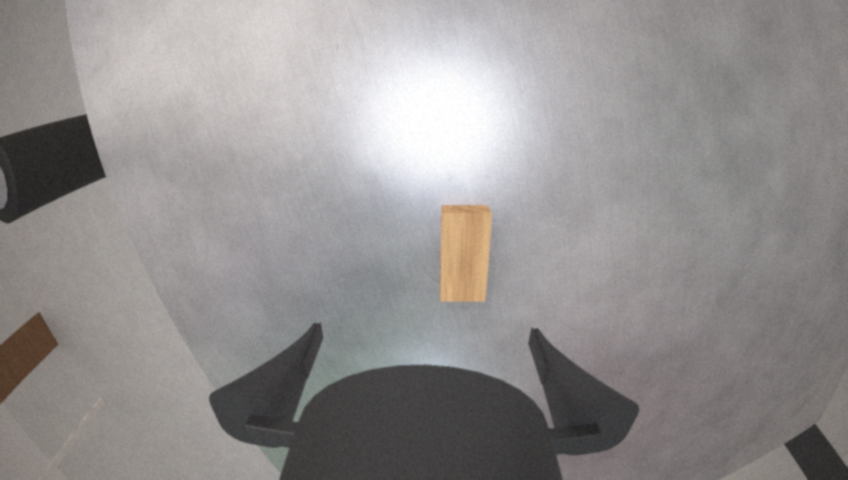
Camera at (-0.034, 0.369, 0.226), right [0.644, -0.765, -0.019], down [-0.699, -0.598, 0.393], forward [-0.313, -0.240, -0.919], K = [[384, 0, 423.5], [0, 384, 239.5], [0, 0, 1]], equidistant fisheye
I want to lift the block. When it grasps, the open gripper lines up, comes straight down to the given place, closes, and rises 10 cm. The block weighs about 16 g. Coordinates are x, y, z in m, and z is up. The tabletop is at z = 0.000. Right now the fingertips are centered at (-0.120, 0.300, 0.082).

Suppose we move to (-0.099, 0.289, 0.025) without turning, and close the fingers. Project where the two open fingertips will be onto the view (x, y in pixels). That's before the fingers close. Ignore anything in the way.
(380, 262) and (545, 266)

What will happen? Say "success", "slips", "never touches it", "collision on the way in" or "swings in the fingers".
never touches it

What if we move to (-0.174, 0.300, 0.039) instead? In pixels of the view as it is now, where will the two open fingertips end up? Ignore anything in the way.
(295, 339) and (450, 347)

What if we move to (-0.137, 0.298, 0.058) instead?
(318, 325) and (498, 331)

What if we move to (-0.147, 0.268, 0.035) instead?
(359, 339) and (515, 342)
